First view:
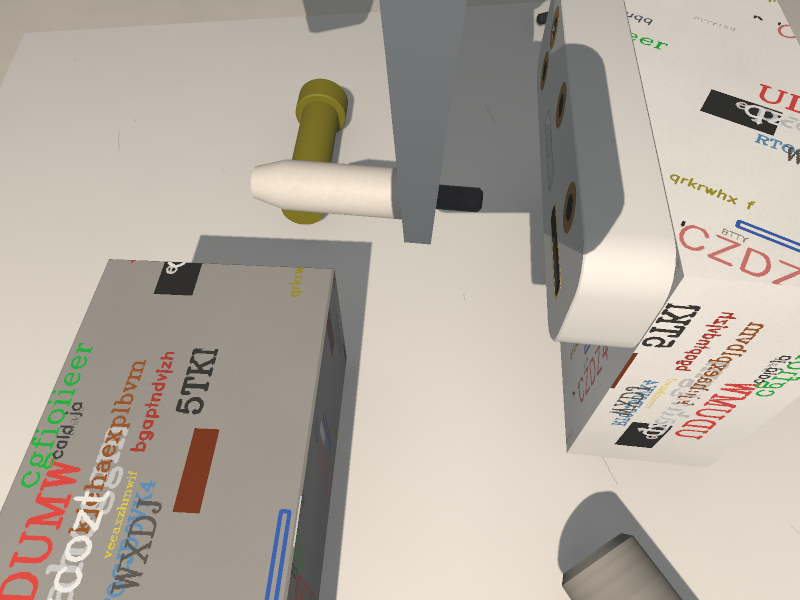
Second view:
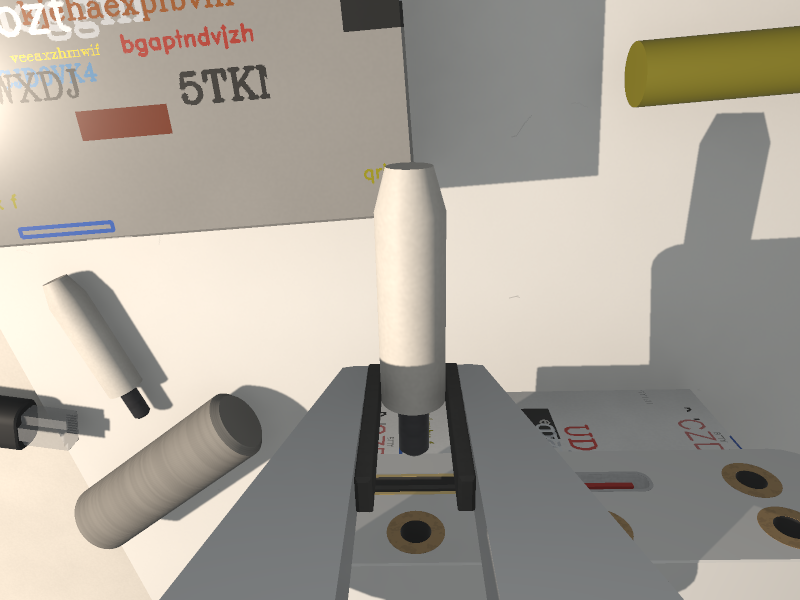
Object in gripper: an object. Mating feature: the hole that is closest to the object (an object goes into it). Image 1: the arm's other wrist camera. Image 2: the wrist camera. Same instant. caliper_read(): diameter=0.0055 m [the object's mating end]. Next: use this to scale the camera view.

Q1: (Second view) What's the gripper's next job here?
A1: It's lined up and straight, so slide it straight in.
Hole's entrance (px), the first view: (569, 207)
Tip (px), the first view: (482, 200)
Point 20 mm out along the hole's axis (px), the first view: (478, 200)
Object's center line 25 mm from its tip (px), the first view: (370, 191)
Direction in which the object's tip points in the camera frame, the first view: [0.99, 0.09, -0.06]
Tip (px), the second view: (414, 449)
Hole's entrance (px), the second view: (415, 531)
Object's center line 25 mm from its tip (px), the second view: (412, 325)
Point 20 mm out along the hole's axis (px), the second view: (414, 446)
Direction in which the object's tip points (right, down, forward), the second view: [0.02, 0.93, 0.37]
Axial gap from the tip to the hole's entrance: 19.2 mm
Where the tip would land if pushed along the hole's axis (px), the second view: (415, 531)
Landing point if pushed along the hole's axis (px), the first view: (569, 207)
